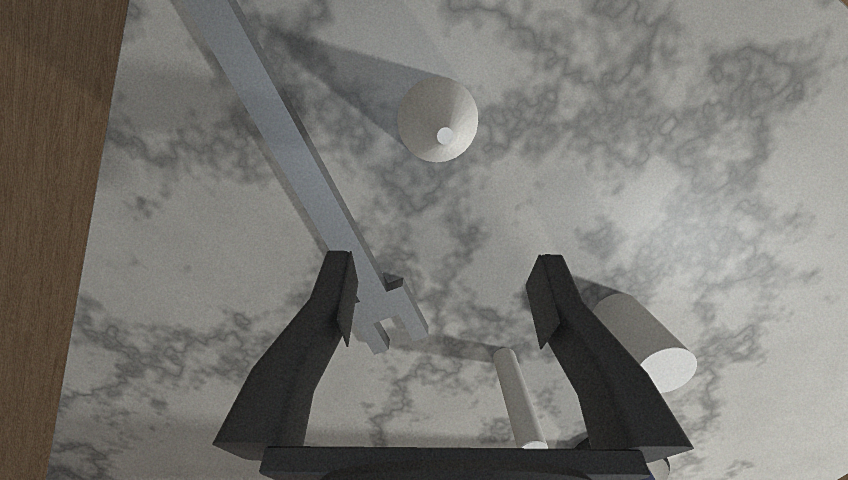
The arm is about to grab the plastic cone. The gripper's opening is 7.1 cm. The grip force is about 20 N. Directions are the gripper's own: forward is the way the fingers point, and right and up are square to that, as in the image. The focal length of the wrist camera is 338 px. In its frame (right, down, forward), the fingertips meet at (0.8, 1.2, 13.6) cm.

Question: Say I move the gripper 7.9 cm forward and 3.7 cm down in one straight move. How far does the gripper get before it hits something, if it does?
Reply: All the way

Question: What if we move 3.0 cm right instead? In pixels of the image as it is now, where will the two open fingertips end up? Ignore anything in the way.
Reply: (431, 268) and (606, 271)

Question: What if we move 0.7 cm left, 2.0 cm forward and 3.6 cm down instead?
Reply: (355, 278) and (491, 281)
